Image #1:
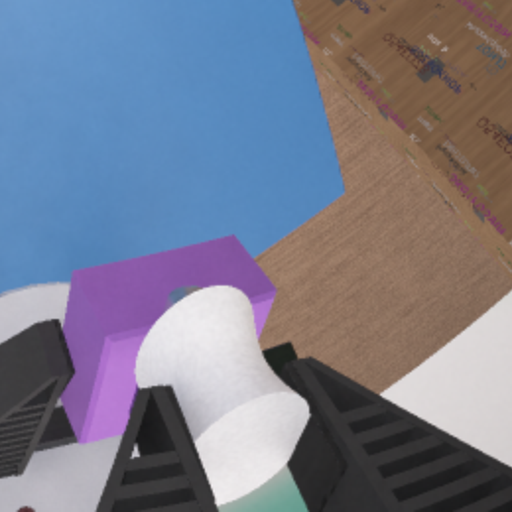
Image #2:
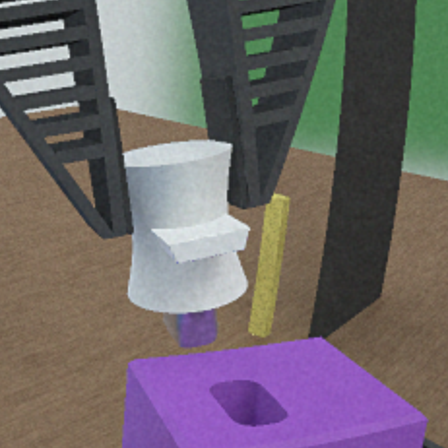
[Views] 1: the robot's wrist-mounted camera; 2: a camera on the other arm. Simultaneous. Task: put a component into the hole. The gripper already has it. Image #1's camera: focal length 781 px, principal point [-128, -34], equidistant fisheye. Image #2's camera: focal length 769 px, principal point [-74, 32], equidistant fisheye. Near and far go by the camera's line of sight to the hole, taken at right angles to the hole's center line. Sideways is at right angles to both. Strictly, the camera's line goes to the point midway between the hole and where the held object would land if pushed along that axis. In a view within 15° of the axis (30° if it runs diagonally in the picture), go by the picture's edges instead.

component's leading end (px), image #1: [179, 313]
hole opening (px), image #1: [152, 393]
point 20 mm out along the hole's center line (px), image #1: [201, 485]
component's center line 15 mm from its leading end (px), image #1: [211, 384]
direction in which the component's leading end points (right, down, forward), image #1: [0.00, -0.31, 0.95]
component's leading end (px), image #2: [191, 334]
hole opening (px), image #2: [247, 401]
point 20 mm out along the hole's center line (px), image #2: [261, 248]
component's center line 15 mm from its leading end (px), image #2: [181, 238]
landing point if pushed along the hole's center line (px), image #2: [190, 341]
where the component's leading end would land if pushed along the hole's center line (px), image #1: [175, 307]
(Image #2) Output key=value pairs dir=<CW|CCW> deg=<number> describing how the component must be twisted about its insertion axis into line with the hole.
dir=CCW deg=4
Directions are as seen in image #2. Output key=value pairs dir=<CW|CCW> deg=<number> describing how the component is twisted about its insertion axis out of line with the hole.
dir=CW deg=4
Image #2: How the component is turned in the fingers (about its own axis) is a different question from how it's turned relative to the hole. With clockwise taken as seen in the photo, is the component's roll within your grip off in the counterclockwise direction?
No
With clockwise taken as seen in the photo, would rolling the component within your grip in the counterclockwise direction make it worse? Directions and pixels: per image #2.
No
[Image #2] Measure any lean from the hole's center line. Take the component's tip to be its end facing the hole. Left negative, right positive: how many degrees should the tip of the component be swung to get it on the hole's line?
-9°
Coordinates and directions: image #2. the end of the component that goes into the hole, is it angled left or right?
right
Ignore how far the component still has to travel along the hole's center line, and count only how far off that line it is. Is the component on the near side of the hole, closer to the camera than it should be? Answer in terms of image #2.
No
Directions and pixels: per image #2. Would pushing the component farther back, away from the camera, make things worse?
Yes
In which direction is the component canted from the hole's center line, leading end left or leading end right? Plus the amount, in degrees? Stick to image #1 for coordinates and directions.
right, 5 degrees
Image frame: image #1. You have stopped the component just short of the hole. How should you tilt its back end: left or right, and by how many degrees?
Right, 5°
